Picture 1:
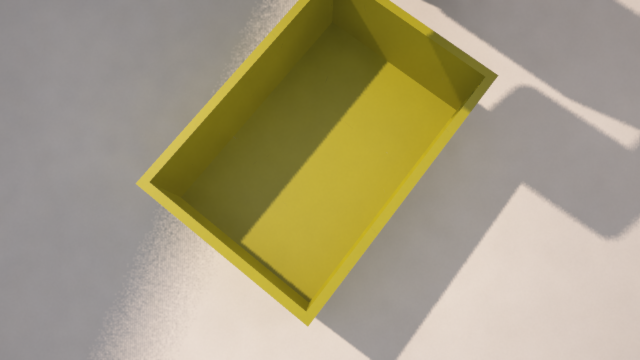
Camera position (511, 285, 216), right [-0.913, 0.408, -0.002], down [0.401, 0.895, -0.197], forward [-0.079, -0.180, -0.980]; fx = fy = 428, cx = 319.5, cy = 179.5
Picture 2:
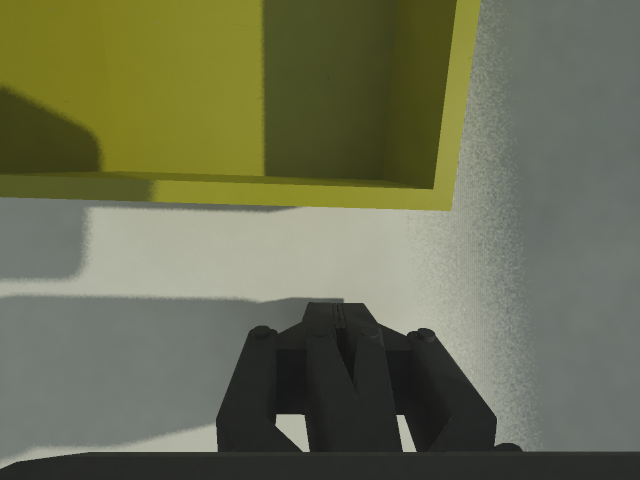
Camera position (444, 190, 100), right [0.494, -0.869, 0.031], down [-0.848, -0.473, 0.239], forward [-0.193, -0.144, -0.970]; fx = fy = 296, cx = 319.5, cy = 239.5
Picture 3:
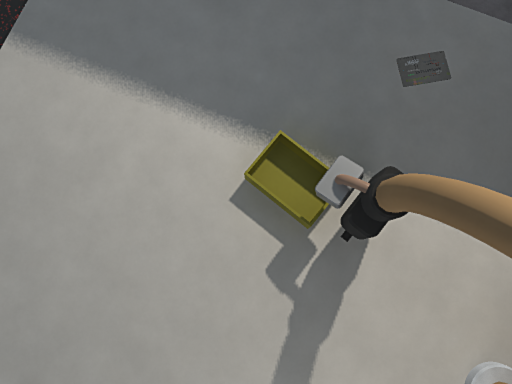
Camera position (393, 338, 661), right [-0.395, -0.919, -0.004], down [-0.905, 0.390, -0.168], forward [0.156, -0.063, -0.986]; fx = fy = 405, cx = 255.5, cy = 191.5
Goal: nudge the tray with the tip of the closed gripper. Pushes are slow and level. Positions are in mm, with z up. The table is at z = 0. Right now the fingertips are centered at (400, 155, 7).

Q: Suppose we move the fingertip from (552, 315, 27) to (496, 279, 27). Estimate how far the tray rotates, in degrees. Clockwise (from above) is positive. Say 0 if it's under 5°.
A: -11
